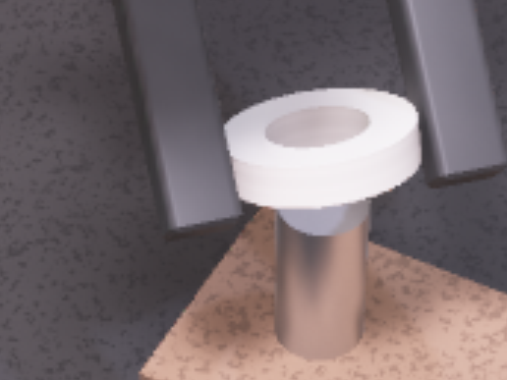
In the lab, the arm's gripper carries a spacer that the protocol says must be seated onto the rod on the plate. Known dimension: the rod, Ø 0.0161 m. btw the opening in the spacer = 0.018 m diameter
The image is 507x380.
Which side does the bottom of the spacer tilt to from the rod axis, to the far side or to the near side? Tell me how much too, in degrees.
Near side, 22°
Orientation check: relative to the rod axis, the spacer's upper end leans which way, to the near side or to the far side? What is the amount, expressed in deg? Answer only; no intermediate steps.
Far side, 22°
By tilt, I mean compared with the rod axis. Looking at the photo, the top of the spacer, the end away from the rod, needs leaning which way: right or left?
right
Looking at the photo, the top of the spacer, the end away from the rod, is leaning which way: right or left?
left
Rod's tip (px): (323, 201)
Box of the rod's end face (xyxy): [276, 168, 370, 235]
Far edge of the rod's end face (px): (324, 168)
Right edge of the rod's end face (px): (370, 203)
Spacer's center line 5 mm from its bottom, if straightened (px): (323, 147)
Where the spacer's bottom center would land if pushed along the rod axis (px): (321, 202)
